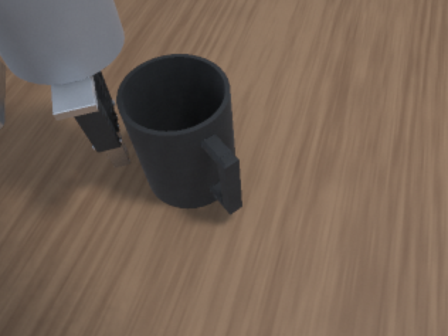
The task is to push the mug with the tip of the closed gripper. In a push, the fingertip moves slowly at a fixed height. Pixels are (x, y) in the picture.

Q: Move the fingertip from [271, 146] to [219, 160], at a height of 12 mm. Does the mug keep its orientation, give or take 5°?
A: Yes.
